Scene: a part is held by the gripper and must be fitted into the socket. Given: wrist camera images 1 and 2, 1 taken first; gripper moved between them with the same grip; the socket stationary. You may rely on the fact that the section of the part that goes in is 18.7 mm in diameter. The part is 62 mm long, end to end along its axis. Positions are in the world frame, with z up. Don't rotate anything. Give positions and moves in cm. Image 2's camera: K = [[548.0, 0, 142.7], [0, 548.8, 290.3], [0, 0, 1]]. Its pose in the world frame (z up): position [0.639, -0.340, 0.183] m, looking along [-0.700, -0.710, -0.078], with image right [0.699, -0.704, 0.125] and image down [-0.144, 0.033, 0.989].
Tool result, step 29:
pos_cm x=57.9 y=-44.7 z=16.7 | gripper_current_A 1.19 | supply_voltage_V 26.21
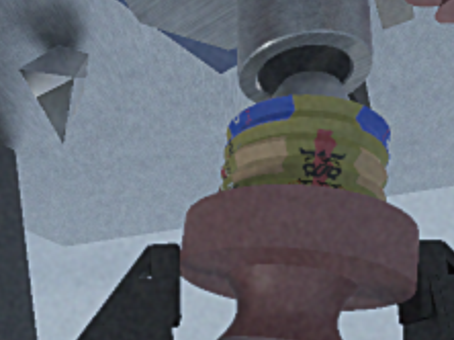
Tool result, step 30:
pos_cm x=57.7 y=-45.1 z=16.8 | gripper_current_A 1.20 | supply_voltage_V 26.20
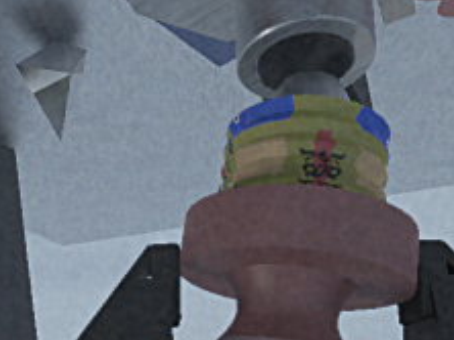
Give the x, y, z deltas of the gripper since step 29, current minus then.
x=-0.2 y=-0.4 z=0.1

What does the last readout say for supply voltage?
26.20 V

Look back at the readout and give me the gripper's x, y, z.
x=57.7 y=-45.1 z=16.8
